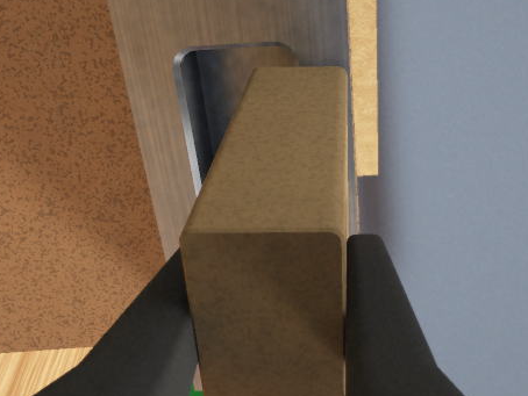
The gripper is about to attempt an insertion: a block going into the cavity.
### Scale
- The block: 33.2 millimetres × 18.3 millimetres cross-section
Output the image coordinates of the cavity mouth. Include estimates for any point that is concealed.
[245, 136]
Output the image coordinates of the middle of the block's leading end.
[302, 144]
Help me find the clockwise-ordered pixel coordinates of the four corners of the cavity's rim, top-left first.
[176, 53], [291, 46], [306, 209], [205, 215]
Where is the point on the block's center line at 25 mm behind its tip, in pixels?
[291, 210]
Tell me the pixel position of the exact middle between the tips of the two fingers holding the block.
[285, 248]
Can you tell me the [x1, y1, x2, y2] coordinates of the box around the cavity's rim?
[176, 46, 306, 215]
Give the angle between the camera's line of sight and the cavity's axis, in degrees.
27 degrees
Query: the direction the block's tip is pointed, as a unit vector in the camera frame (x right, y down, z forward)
[-0.01, -0.44, 0.90]
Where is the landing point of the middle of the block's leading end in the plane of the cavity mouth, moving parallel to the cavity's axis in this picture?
[302, 140]
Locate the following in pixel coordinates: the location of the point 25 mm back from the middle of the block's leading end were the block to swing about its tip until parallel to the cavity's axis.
[298, 211]
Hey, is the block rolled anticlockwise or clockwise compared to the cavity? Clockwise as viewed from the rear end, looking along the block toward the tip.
clockwise
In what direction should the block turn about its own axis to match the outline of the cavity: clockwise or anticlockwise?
anticlockwise
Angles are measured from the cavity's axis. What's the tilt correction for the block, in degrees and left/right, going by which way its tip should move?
3° left
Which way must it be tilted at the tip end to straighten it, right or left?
left
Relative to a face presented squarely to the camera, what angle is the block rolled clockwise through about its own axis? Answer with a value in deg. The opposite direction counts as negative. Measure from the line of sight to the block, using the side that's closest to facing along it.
-11
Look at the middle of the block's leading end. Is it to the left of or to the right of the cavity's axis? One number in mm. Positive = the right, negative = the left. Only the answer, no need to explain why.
11.5
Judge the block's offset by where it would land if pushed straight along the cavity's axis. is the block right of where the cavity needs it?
yes
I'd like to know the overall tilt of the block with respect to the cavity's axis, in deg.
3 degrees
